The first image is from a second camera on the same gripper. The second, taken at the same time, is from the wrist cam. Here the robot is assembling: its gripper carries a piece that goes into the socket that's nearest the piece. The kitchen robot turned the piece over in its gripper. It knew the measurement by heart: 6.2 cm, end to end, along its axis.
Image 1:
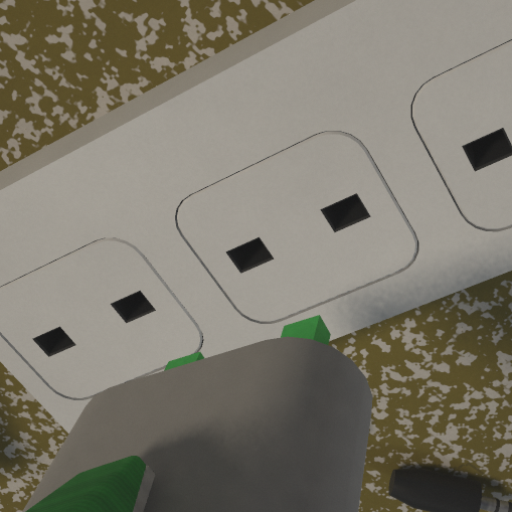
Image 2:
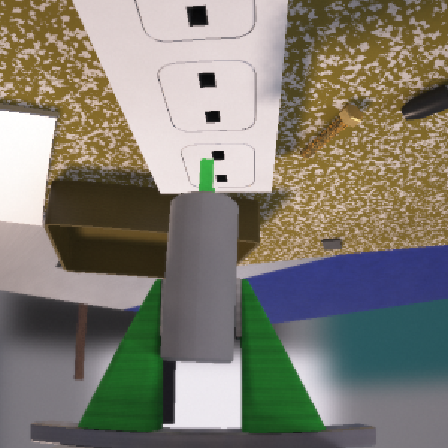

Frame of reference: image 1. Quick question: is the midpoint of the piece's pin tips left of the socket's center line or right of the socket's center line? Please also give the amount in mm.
3 mm left

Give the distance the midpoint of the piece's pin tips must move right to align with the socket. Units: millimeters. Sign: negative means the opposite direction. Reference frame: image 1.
3

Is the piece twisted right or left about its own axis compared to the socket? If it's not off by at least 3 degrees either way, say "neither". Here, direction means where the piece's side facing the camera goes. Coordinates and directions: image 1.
Right

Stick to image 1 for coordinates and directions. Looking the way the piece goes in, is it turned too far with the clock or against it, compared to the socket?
With it

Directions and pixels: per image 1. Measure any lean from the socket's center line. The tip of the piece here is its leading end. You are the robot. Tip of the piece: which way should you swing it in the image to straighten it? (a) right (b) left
b

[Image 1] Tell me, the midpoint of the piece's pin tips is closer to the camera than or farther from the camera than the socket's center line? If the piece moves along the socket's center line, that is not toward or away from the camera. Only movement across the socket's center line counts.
Farther

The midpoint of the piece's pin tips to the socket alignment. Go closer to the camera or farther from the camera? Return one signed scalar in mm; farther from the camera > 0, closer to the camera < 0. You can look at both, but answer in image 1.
-3
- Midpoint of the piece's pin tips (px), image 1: (248, 346)
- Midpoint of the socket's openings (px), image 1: (296, 234)
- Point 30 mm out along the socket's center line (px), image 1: (272, 329)
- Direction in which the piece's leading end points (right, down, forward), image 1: [0.12, -0.49, 0.86]
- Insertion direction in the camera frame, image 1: [0.07, -0.50, 0.86]
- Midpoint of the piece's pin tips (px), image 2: (208, 177)
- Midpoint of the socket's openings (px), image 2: (210, 99)
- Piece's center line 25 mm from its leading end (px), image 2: (204, 246)
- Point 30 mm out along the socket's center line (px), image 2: (207, 166)
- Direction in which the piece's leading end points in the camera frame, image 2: [0.04, -0.99, 0.16]
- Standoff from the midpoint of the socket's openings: 32 mm
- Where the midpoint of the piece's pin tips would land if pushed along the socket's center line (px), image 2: (211, 106)
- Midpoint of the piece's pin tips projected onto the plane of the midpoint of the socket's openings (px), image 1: (278, 243)

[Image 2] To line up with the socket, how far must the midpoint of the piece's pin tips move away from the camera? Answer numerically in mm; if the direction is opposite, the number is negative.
-4
